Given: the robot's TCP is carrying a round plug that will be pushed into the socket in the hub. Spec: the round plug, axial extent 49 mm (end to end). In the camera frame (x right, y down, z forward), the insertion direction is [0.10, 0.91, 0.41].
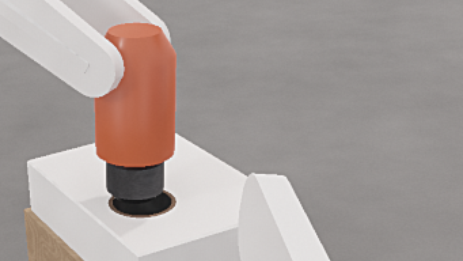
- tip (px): [135, 195]
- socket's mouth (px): [142, 202]
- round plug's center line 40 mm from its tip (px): [134, 63]
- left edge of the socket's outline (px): [112, 202]
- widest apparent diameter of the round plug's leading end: 40 px
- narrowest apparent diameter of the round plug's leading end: 17 px
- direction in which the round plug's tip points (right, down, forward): [0.06, 0.91, 0.40]
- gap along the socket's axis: 2 mm
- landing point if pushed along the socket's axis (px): [135, 200]
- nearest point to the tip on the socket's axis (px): [141, 196]
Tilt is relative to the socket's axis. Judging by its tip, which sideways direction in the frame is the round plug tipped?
Left
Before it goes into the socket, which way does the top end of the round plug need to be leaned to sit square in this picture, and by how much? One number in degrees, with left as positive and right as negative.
2°
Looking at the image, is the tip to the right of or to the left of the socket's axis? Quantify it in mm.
left, 2 mm
